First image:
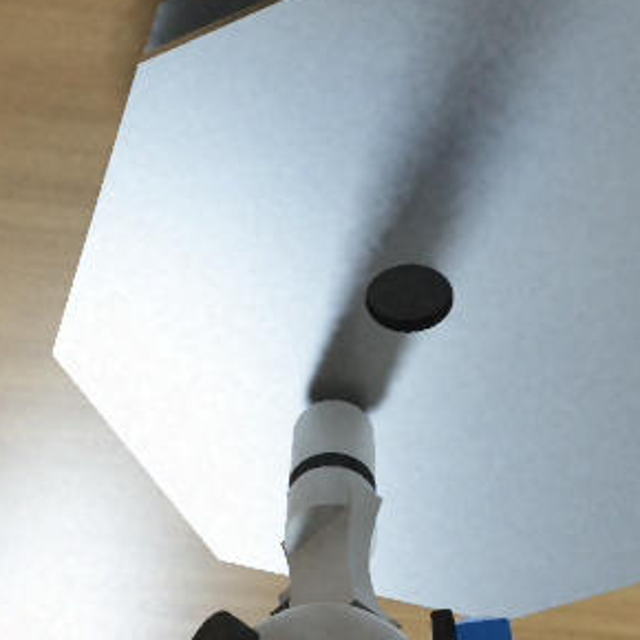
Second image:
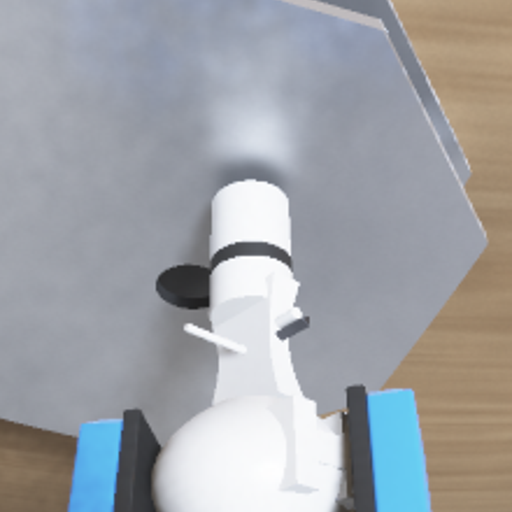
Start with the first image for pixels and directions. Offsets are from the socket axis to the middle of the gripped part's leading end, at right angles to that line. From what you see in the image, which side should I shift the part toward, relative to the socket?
The right
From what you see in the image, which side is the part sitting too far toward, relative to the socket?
The left
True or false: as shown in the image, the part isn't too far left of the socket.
False
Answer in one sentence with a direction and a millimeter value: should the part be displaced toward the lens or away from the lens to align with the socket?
It should be displaced 20.8 mm toward the lens.
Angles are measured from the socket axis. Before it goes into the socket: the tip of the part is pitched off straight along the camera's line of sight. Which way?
Away from the lens
